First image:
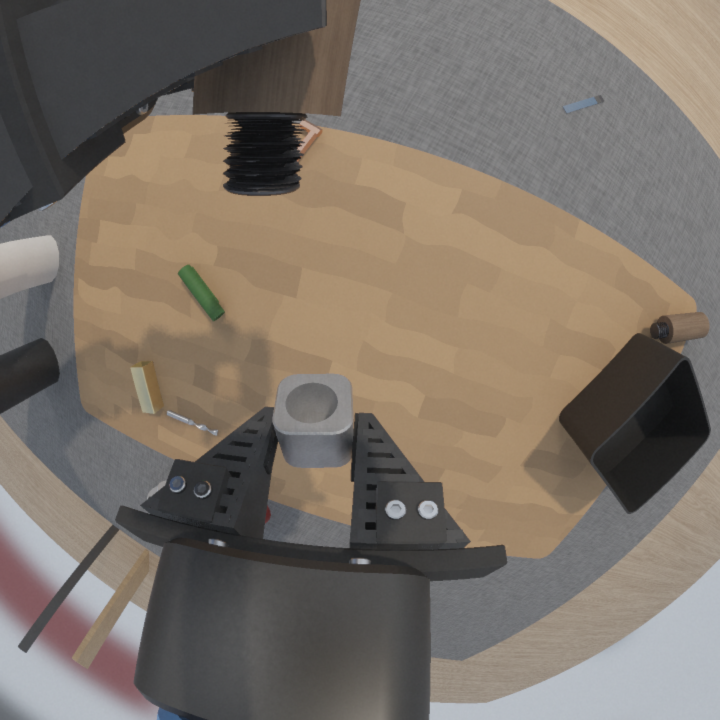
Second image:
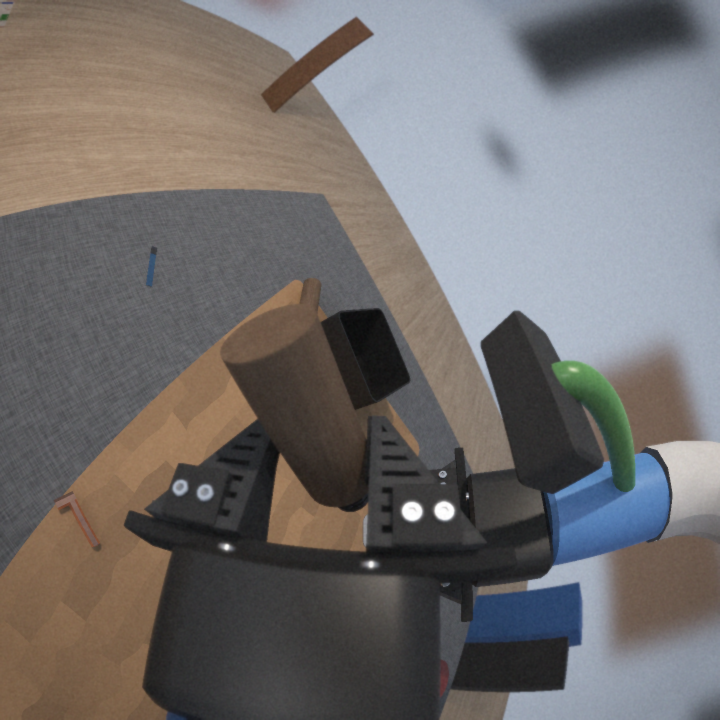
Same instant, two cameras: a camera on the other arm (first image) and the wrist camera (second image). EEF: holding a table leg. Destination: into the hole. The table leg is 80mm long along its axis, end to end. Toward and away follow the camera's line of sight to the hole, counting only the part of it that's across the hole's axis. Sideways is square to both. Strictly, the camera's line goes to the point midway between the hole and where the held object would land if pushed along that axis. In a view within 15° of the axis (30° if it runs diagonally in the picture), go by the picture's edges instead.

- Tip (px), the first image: [261, 187]
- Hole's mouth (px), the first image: [311, 402]
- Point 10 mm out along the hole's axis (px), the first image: [308, 380]
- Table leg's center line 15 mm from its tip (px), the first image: [266, 115]
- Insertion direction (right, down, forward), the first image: [-0.02, 0.73, 0.68]
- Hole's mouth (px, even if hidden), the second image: [384, 530]
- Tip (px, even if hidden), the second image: [352, 496]
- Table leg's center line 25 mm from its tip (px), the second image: [332, 460]
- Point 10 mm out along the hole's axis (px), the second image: [380, 525]
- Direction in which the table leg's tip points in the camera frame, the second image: [0.27, 0.79, 0.54]
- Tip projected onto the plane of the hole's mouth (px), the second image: [383, 539]
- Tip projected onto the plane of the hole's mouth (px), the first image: [293, 401]

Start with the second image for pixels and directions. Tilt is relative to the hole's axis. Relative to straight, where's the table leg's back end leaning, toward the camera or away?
It's leaning away from the camera.

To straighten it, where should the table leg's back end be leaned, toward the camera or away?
It should be leaned toward the camera.

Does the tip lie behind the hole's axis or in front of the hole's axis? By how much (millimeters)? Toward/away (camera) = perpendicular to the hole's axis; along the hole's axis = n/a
In front, 5 mm

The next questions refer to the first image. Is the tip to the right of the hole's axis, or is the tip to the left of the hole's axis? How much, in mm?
Left, 6 mm
